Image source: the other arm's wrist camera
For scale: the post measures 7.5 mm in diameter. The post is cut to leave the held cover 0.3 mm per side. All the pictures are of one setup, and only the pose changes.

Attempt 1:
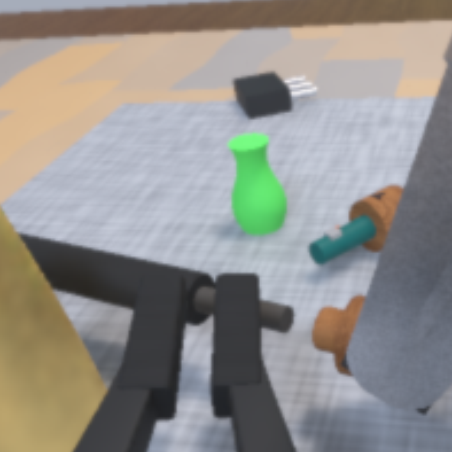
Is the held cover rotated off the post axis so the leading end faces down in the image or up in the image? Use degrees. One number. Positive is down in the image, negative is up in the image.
0
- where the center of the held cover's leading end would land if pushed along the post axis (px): (287, 319)

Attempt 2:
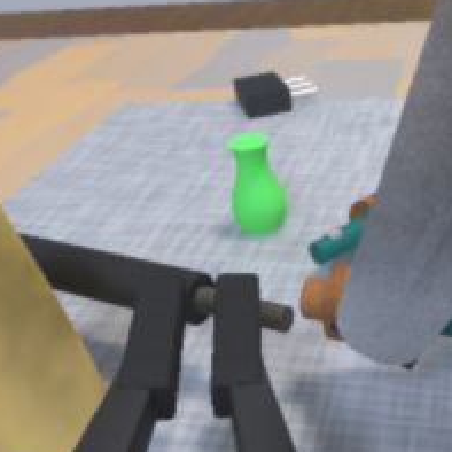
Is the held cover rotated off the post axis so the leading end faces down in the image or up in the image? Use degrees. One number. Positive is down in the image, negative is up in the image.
3
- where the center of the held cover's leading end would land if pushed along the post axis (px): (303, 296)

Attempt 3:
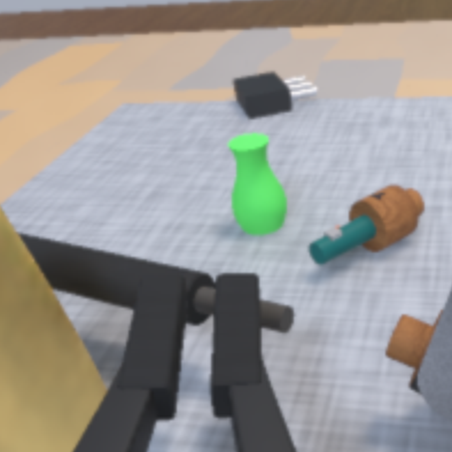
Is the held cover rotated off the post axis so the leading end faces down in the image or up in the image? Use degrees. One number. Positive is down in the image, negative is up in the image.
-10
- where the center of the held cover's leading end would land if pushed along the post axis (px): (293, 311)

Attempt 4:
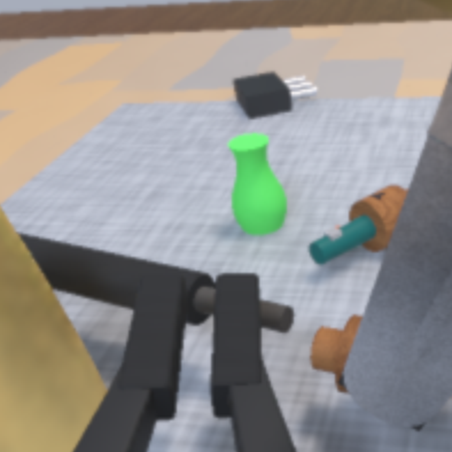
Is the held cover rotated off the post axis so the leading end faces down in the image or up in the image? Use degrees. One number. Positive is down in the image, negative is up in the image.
3
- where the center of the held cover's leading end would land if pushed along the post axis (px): (288, 340)

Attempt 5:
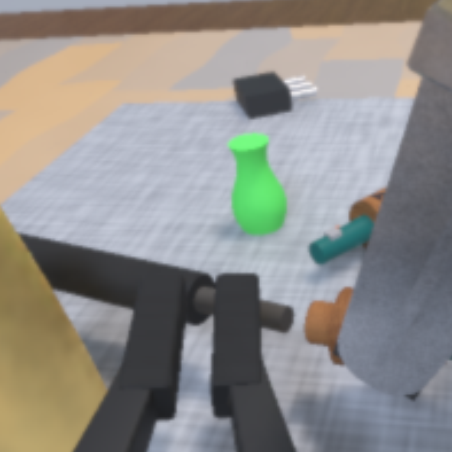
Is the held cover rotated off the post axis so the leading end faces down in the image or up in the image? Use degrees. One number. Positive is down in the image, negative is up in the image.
5
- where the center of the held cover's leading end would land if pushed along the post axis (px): (293, 317)

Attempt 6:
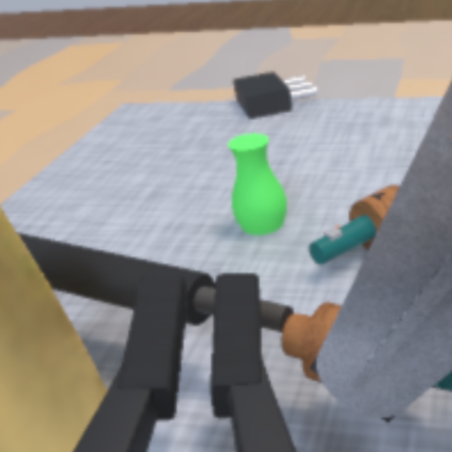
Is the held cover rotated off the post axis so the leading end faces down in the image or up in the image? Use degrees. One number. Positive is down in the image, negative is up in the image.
0
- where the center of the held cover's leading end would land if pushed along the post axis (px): (283, 332)

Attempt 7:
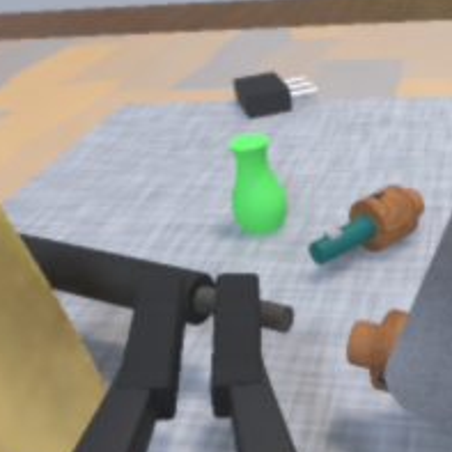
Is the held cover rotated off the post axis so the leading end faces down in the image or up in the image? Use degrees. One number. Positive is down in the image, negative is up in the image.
0
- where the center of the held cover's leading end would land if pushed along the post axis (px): (288, 326)
